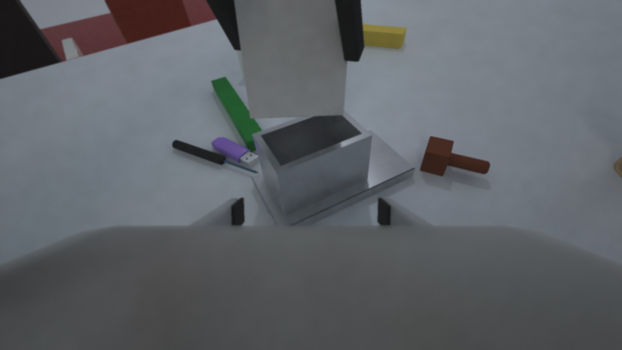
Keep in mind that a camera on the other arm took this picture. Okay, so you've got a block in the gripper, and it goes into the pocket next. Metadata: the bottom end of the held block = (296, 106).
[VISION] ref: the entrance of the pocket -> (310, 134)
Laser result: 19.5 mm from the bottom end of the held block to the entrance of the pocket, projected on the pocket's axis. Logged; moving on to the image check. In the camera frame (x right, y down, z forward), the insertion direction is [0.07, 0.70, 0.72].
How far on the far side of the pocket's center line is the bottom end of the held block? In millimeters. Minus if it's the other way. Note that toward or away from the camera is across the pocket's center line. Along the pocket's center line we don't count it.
6

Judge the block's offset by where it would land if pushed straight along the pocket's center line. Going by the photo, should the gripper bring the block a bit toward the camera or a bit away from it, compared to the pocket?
A bit toward the camera, 6 mm.

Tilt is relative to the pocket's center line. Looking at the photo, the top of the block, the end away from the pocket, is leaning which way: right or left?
right

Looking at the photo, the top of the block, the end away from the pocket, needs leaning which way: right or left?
left

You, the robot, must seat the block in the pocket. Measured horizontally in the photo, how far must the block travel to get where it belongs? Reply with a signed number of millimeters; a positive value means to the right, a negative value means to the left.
+8 mm

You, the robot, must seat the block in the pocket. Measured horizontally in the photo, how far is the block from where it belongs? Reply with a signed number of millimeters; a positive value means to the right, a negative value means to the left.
-8 mm

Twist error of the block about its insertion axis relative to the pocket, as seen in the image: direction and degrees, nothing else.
clockwise 22°

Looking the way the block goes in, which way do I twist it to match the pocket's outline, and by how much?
Counterclockwise, 22°

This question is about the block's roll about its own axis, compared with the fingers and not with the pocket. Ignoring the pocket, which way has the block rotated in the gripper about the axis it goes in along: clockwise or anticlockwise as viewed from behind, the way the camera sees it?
anticlockwise

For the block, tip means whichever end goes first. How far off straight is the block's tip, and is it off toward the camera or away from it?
9°, toward the camera

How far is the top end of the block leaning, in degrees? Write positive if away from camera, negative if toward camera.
+9°

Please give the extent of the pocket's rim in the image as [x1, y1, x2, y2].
[260, 108, 362, 165]

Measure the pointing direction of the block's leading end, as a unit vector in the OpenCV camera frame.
[0.00, 0.81, 0.59]

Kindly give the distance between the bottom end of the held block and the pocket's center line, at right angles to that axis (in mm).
10 mm
